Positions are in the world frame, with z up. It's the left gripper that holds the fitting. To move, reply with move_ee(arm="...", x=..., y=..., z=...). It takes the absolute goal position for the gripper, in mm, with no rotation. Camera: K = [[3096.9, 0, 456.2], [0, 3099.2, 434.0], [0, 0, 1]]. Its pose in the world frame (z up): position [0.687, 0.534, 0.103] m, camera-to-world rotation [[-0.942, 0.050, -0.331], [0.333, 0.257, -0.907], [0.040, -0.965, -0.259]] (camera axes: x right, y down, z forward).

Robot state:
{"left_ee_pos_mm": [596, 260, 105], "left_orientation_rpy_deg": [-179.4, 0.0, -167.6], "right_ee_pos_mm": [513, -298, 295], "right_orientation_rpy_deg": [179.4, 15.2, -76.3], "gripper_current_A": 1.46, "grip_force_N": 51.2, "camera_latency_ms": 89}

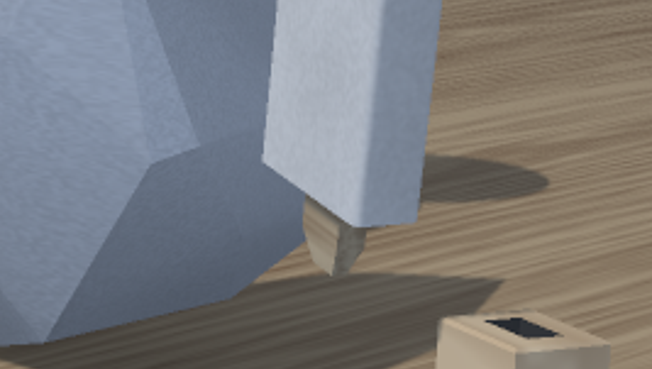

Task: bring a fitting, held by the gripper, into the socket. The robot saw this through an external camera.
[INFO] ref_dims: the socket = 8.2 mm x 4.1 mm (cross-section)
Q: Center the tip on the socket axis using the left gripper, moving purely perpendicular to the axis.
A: move_ee(arm="left", x=581, y=274, z=105)
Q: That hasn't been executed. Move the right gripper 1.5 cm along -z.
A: move_ee(arm="right", x=513, y=-298, z=280)
